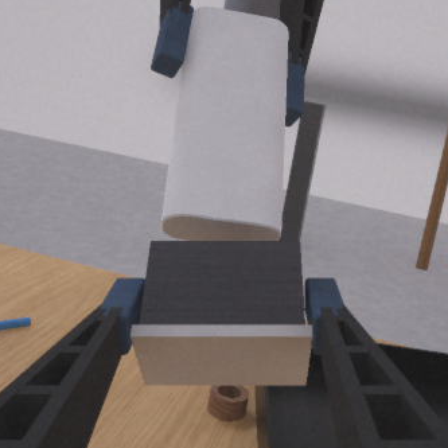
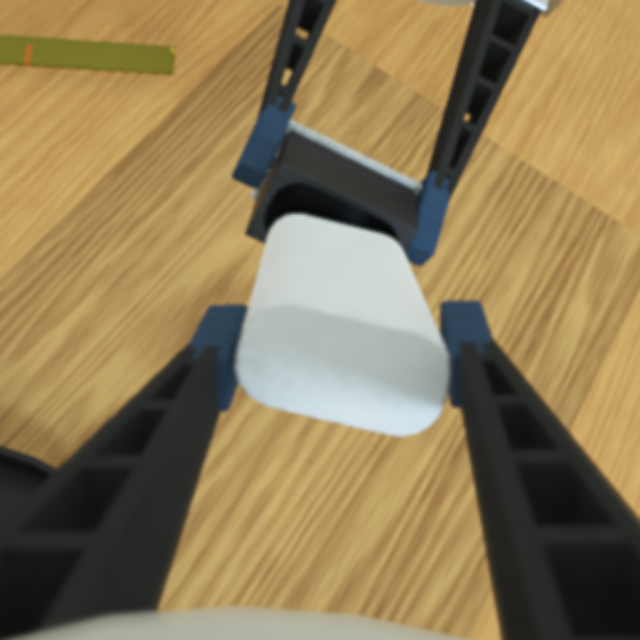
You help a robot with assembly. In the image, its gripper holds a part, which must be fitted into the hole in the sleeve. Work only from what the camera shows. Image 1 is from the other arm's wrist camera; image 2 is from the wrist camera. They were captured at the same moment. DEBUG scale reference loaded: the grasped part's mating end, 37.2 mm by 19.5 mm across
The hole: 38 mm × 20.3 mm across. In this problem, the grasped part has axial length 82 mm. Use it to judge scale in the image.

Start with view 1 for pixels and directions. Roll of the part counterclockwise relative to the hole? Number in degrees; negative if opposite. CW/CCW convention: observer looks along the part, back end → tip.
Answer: 12
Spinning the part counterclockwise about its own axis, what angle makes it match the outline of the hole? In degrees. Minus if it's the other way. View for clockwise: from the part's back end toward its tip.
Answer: -12
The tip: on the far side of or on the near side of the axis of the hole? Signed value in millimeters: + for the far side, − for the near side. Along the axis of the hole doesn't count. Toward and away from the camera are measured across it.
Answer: 1.1
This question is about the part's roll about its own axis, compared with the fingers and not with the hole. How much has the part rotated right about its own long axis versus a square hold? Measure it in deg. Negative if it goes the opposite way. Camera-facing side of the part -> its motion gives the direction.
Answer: -16
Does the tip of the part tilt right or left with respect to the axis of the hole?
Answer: left
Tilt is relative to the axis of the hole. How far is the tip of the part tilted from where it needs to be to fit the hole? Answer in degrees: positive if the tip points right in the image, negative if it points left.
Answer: -2°
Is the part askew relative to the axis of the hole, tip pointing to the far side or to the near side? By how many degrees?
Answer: far side, 15°
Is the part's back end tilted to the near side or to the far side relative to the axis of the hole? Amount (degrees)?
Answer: near side, 15°
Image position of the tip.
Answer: (220, 233)
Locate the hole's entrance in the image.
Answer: (226, 264)
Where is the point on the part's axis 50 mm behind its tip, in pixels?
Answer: (231, 100)
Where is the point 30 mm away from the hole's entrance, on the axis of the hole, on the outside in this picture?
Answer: (229, 189)
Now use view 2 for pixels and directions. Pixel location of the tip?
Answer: (334, 259)
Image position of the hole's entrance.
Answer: (331, 232)
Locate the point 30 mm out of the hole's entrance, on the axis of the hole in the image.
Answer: (325, 285)
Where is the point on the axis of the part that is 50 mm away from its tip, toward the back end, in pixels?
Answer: (339, 315)
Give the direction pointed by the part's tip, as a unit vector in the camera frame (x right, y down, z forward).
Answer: [-0.05, -0.15, 0.99]
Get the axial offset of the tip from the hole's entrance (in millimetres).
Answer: 12.6 mm
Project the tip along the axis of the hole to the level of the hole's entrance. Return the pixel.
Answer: (336, 238)
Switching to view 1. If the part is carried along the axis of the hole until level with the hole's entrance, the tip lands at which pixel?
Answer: (219, 266)
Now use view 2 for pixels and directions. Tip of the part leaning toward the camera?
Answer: No
